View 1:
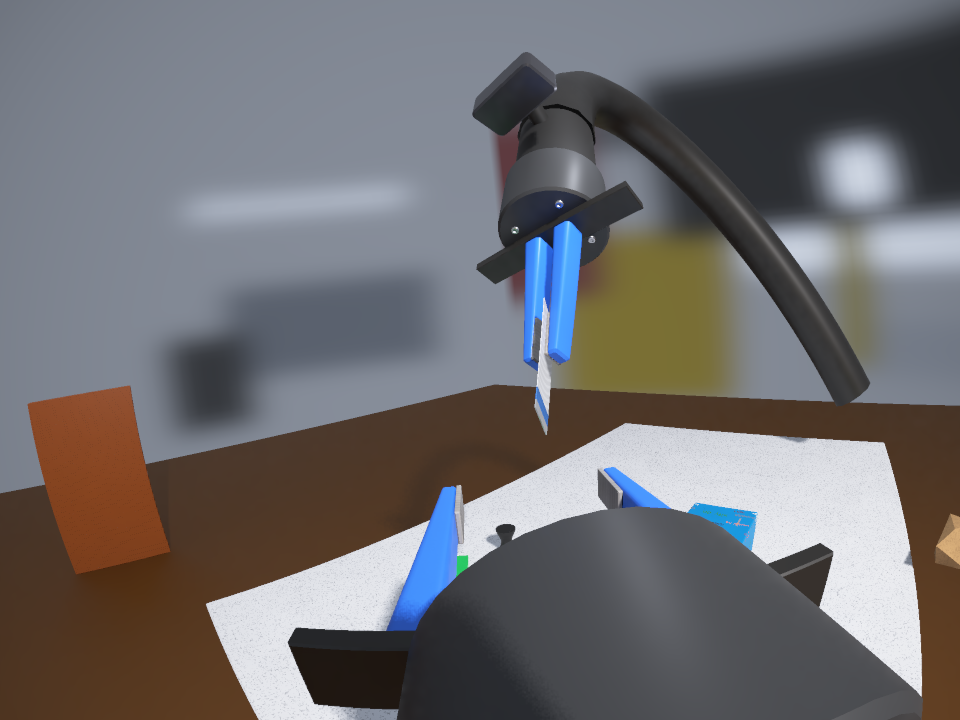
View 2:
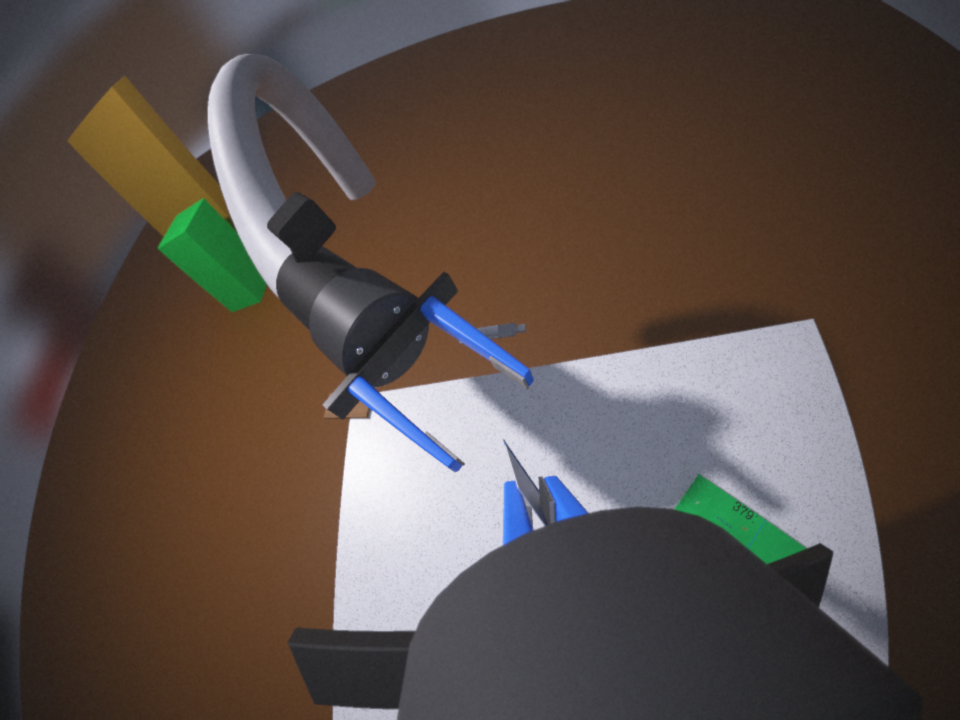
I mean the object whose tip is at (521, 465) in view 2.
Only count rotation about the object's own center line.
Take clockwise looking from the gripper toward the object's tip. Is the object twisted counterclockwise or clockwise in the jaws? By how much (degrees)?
counterclockwise, 28 degrees
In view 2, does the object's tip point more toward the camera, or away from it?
away
